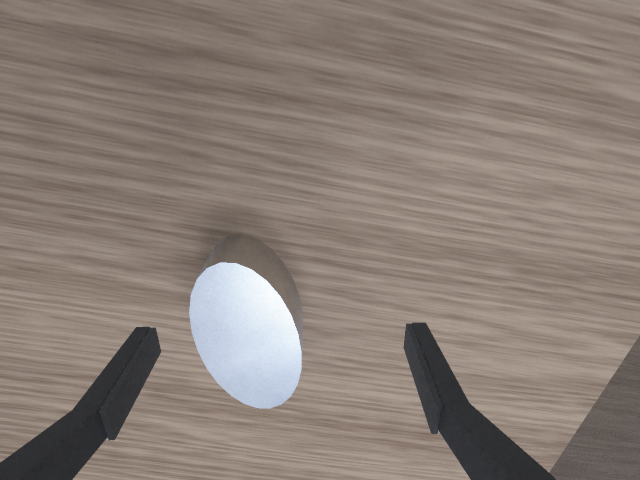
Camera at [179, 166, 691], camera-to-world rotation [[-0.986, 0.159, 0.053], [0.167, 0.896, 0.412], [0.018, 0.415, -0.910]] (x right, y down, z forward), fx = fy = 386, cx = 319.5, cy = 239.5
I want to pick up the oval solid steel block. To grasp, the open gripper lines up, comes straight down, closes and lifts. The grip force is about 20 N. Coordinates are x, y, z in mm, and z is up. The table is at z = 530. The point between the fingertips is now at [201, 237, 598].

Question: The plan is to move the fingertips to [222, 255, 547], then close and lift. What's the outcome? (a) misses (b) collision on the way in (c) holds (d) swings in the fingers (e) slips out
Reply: c

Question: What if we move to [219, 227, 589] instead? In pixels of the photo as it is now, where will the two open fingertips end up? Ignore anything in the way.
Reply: [102, 303] and [338, 299]

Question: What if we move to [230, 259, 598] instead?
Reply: [95, 404] and [321, 400]
